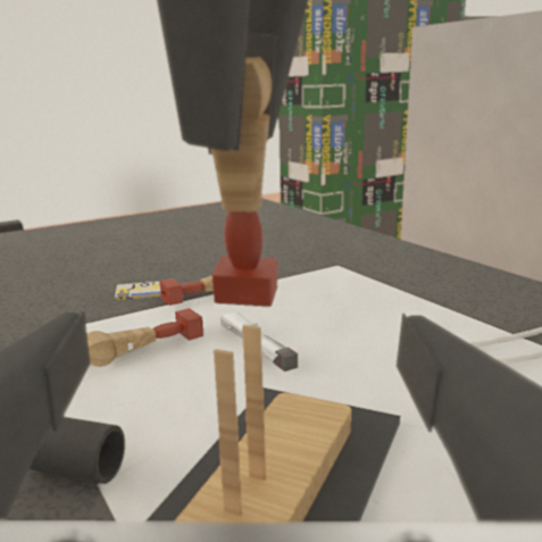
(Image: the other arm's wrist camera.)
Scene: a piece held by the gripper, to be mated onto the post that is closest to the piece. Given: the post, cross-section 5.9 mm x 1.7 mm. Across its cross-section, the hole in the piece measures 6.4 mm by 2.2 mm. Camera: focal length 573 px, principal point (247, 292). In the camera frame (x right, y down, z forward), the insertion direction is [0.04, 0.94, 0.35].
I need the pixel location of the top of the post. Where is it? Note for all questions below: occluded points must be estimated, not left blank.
(251, 326)
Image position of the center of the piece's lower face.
(246, 295)
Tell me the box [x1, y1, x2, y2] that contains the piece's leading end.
[213, 283, 278, 308]
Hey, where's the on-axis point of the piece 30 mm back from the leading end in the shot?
(241, 194)
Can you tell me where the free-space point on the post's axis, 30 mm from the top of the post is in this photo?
(247, 223)
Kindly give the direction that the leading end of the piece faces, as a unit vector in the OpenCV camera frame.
[0.04, 0.87, 0.49]
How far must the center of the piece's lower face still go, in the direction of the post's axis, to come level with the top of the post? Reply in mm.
8.4 mm
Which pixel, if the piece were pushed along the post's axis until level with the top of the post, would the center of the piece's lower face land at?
(247, 322)
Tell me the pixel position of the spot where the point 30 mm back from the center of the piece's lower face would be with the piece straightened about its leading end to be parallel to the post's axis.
(242, 190)
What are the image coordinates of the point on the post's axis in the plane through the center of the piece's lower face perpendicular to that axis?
(250, 299)
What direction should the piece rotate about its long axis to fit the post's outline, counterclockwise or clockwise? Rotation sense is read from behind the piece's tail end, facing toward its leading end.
clockwise
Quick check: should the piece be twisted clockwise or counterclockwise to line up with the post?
clockwise
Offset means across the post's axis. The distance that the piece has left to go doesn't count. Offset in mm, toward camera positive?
-3.1 mm
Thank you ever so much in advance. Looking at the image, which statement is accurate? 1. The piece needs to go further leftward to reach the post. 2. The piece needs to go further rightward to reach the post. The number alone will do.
2
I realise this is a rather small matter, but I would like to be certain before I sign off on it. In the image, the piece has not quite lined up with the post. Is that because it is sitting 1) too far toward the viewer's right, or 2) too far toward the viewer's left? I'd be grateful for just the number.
2
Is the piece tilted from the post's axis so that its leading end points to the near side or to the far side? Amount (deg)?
far side, 8.7°
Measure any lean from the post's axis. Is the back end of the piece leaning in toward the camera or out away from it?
toward
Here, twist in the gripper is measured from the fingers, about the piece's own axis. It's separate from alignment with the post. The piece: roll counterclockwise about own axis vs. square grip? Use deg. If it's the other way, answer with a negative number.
14.2
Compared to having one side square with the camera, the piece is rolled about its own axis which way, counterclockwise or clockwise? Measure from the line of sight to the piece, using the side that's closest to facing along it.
clockwise
